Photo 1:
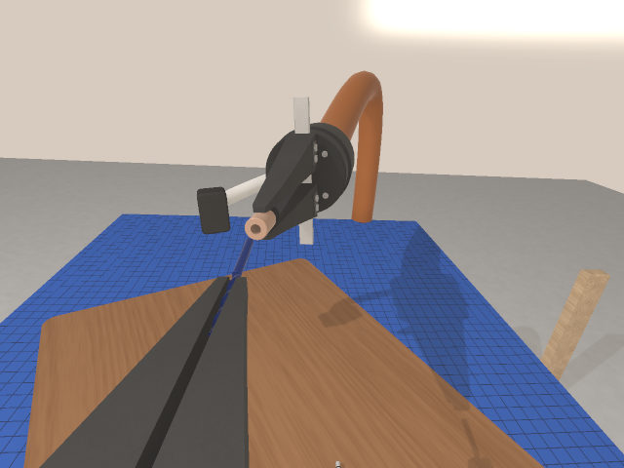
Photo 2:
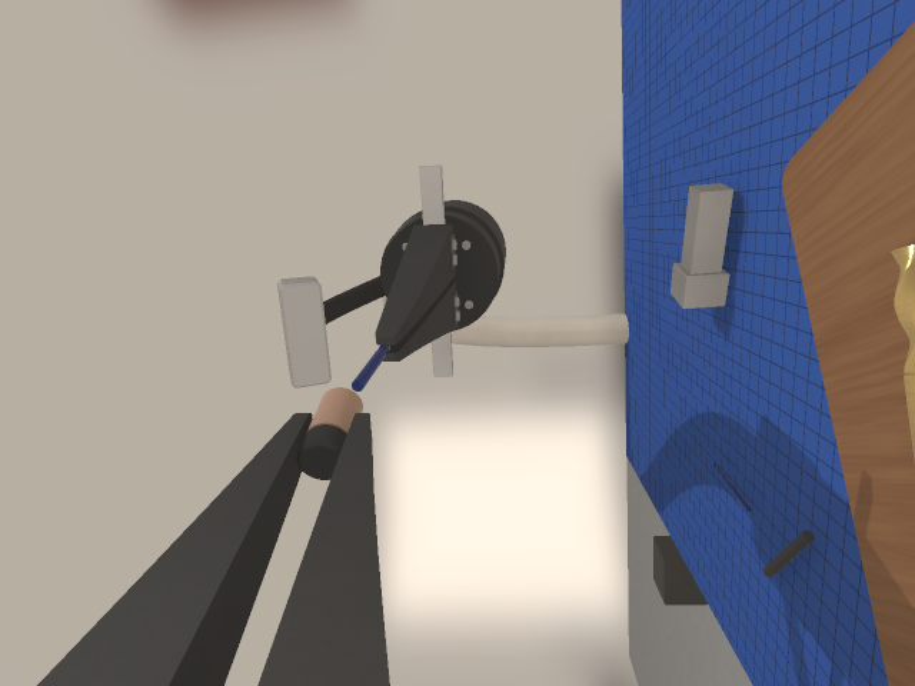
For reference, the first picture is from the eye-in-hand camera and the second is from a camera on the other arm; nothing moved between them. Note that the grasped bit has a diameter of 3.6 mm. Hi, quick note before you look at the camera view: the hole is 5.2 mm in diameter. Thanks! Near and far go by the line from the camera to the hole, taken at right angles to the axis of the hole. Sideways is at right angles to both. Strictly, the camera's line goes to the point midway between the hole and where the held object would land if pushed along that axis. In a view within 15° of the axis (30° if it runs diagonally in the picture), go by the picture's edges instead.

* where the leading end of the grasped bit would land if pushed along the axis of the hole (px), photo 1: (256, 234)
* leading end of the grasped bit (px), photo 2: (357, 386)
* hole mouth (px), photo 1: (255, 229)
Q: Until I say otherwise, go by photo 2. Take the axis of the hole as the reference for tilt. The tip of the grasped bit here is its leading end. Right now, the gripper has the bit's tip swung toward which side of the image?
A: Left
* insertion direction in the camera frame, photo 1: [0.16, -0.35, 0.92]
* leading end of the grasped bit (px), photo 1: (249, 241)
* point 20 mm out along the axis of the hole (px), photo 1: (241, 245)
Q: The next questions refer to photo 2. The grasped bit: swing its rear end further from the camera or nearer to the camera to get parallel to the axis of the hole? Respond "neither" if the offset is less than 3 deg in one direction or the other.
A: nearer
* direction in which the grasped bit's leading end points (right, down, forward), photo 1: [0.03, -0.46, 0.89]
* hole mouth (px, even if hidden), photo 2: (342, 404)
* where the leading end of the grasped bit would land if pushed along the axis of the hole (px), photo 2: (351, 404)
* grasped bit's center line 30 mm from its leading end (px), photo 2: (383, 350)
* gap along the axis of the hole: 9.3 mm
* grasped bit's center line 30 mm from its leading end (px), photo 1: (235, 279)
